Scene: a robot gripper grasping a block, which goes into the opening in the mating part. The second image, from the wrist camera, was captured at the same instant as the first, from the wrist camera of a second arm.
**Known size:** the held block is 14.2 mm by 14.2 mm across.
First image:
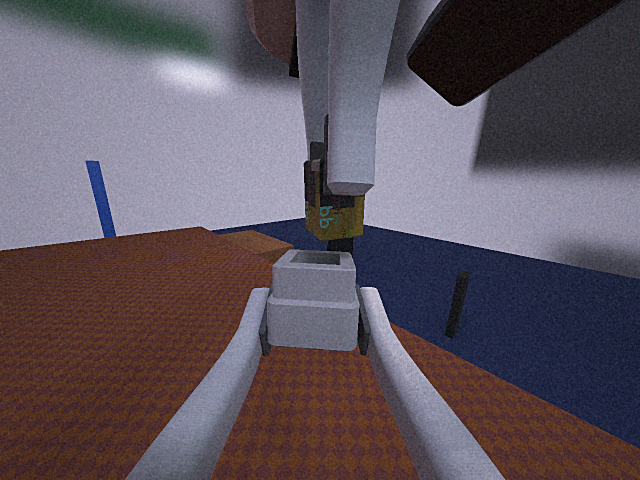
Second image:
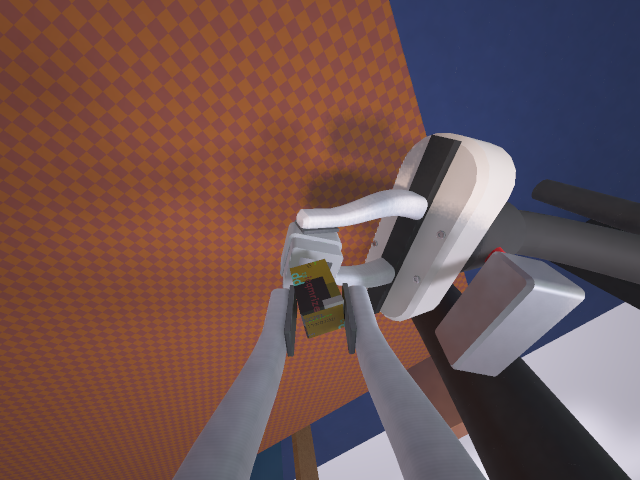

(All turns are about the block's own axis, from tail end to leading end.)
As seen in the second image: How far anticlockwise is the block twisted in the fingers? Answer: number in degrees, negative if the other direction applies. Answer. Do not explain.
6.1
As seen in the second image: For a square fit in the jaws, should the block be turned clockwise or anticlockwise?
Clockwise
